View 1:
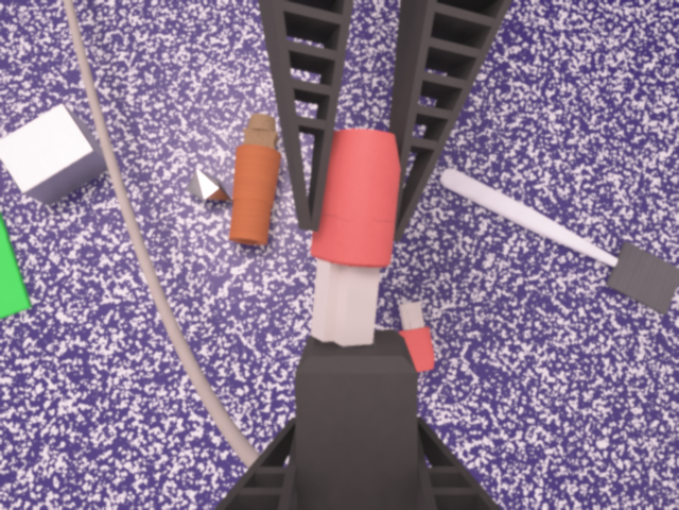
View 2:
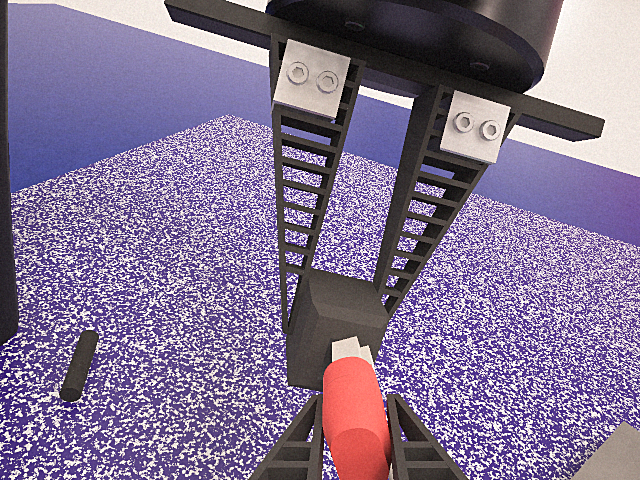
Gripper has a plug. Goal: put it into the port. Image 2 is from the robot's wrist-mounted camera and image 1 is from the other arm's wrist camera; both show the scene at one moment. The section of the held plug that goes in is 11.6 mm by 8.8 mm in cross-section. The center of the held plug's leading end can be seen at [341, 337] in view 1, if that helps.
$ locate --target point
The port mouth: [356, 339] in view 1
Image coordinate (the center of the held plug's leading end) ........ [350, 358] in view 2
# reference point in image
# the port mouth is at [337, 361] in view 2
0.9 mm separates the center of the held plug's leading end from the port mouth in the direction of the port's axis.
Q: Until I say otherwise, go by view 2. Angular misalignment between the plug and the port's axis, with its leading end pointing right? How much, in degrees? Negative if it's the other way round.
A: +4.9

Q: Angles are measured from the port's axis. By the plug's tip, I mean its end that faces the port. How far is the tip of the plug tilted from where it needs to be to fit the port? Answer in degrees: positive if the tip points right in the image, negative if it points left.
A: +4.9°

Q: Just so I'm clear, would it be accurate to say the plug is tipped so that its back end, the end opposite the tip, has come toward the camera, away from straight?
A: Yes

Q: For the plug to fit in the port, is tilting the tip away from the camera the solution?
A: No

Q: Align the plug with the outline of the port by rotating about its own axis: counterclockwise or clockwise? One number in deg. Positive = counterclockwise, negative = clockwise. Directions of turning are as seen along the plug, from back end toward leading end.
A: -31.8

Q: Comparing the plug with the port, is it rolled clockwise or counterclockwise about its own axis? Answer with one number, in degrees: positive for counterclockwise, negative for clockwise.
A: +31.8
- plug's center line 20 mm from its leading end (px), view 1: [351, 234]
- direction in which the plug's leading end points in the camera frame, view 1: [-0.09, 0.99, 0.10]
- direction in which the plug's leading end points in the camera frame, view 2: [0.00, -0.25, 0.97]
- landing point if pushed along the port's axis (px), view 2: [349, 357]
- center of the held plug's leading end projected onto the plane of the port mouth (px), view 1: [341, 342]
